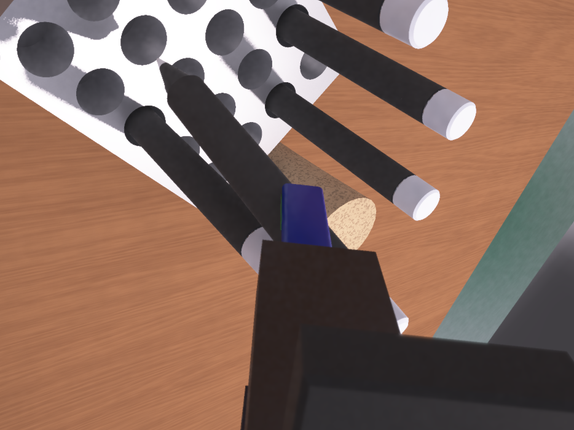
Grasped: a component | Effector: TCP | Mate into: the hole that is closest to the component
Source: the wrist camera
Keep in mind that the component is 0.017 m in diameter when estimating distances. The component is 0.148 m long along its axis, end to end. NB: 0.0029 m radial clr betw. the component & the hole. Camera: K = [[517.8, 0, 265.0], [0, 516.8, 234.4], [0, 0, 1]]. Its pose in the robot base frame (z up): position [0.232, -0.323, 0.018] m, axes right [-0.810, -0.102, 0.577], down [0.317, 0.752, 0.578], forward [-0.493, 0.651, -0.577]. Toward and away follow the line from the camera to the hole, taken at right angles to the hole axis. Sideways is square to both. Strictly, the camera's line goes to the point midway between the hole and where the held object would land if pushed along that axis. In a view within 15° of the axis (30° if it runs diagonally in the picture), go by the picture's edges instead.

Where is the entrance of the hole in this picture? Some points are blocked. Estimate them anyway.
(144, 40)
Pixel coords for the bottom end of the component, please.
(158, 59)
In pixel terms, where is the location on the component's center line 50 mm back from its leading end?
(217, 131)
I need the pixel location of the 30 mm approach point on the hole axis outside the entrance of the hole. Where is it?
(176, 66)
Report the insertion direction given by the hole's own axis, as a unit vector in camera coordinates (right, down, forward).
[-0.58, -0.58, 0.58]
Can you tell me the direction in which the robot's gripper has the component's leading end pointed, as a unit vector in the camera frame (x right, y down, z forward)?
[-0.54, -0.70, 0.47]
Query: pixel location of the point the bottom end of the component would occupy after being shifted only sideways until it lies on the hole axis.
(166, 59)
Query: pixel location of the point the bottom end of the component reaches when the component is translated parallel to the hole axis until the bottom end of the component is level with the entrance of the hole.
(136, 41)
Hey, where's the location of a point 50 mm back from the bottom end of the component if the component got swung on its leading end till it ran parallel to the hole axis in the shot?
(220, 112)
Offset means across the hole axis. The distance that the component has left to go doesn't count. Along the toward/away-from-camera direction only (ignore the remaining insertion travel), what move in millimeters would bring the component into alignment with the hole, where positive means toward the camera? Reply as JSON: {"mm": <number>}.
{"mm": -3.1}
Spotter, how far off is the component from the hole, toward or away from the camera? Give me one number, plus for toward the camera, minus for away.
+3.1 mm
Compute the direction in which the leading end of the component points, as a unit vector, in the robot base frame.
[-0.01, -0.17, -0.99]
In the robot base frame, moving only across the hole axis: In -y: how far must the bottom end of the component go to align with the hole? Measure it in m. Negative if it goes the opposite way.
-0.0003
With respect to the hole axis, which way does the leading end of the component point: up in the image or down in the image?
up
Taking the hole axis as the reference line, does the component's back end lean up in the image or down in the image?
down
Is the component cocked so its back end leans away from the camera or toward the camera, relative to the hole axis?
away
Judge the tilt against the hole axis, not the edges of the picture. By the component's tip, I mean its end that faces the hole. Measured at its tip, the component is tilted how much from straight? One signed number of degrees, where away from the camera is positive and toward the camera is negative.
-6°
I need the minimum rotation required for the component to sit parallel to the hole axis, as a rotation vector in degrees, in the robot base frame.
[10, -1, 0]
